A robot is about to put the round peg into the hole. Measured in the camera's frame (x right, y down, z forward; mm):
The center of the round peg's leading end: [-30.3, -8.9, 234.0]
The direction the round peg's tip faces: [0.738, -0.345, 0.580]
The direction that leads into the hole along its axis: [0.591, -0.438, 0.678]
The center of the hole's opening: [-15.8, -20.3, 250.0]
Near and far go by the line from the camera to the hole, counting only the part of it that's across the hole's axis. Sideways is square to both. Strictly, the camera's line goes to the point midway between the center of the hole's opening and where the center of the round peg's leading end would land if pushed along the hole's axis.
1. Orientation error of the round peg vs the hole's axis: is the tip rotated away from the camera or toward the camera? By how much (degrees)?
8° toward

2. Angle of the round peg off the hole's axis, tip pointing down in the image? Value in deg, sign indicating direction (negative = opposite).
8

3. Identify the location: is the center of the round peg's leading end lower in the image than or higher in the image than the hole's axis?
lower

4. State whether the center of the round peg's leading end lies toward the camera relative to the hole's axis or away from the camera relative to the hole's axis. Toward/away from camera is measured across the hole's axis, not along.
away
